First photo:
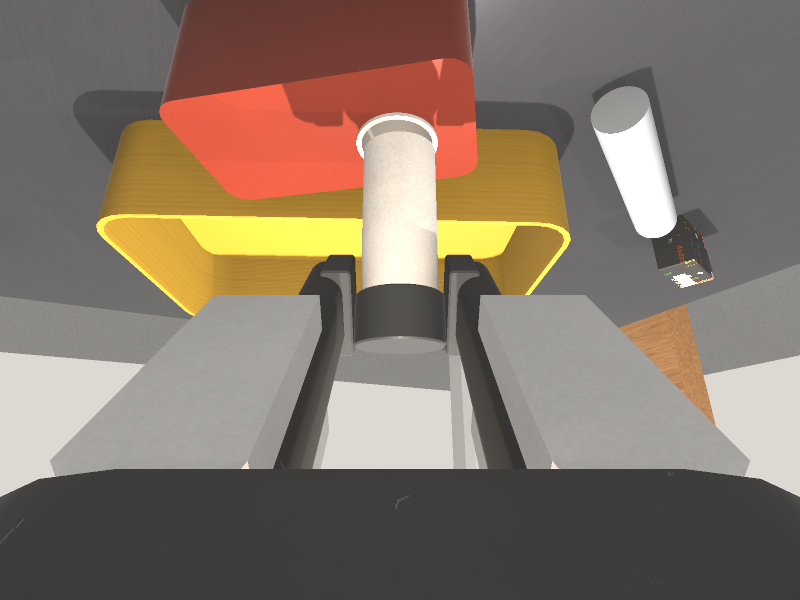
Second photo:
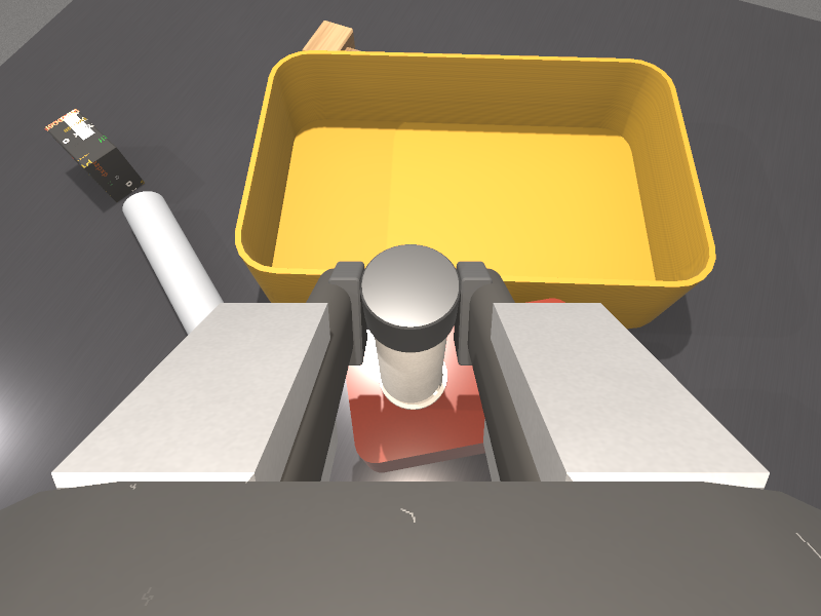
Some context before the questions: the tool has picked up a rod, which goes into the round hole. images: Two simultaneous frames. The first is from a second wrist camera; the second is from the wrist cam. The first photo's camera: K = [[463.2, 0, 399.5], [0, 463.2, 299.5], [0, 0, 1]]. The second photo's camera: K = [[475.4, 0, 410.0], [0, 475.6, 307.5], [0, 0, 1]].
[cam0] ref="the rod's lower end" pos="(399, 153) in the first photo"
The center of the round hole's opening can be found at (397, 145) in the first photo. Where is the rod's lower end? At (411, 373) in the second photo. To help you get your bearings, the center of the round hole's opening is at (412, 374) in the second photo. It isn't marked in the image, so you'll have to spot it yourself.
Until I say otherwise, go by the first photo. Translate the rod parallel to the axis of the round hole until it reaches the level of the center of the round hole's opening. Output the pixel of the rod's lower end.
(399, 144)
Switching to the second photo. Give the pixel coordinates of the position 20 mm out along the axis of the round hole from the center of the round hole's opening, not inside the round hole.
(413, 358)
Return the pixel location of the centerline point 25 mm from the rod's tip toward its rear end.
(410, 344)
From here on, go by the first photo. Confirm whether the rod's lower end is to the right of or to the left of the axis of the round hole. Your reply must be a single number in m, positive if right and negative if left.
0.0007
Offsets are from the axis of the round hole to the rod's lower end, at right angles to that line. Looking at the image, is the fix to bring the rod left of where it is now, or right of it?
The fix is to bring it left.
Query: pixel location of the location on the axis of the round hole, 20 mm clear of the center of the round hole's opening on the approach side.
(396, 198)
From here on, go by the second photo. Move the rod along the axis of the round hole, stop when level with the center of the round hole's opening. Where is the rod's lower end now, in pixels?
(411, 376)
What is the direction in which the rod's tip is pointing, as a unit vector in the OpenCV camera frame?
[0.00, 0.49, 0.87]
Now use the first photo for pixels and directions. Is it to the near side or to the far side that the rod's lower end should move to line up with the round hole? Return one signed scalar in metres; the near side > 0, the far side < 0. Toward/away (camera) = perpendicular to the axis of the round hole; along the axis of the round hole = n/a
-0.0006
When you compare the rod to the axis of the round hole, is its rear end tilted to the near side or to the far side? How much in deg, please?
6° to the far side
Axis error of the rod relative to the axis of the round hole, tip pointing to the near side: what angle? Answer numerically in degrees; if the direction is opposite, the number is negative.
6
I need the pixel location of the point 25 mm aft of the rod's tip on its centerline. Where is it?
(399, 226)
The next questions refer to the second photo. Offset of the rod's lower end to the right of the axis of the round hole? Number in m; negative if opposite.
-0.0007
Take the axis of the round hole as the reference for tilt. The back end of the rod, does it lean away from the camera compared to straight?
Yes
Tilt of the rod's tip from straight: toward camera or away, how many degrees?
Toward, 6°
